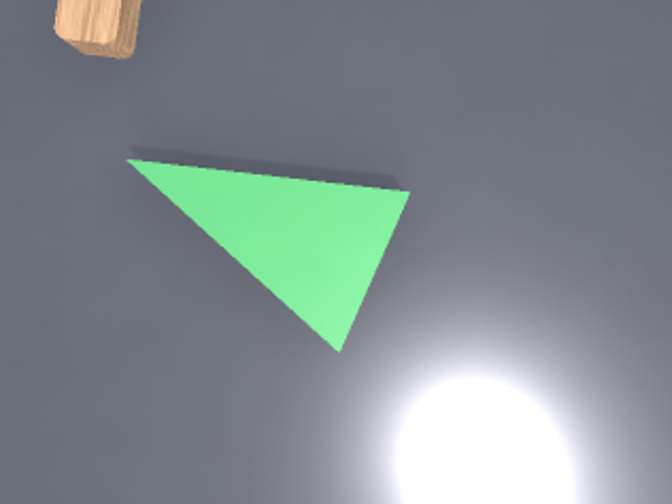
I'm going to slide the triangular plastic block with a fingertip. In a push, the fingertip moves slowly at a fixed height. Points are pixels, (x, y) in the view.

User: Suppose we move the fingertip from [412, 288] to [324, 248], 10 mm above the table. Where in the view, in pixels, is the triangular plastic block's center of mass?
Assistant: [293, 234]

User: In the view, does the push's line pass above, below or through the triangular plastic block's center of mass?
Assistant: Through it

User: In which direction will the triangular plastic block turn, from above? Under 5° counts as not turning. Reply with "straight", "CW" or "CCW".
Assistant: straight
